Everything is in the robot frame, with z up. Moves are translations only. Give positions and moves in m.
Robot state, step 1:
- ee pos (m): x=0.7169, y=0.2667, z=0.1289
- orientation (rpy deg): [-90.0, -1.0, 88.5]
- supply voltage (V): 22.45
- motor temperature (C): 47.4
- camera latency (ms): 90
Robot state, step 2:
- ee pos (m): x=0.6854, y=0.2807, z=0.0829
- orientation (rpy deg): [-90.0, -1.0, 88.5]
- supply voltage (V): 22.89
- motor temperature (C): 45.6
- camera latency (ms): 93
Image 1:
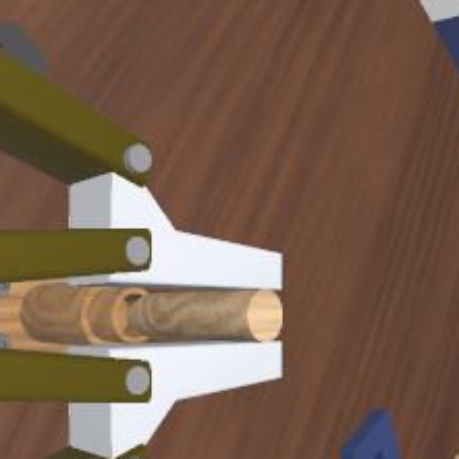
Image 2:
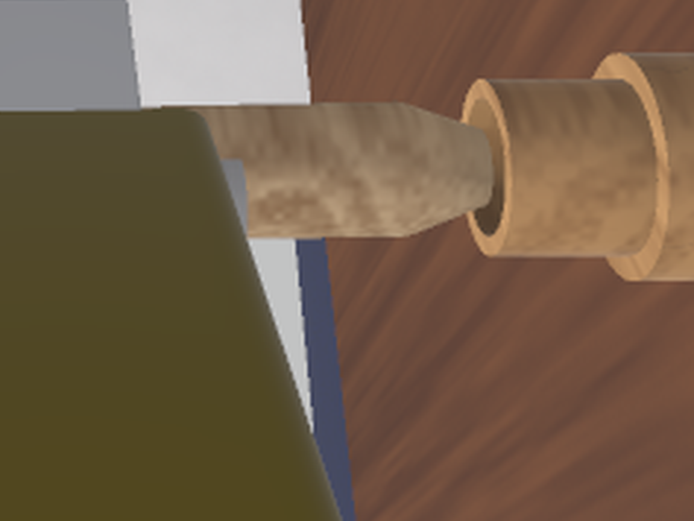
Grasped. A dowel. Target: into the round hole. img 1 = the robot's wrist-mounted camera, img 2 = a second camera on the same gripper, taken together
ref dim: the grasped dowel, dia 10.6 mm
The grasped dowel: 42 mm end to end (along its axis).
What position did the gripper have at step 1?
x=0.7169, y=0.2667, z=0.1289
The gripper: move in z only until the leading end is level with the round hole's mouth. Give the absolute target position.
x=0.6854, y=0.2807, z=0.0827
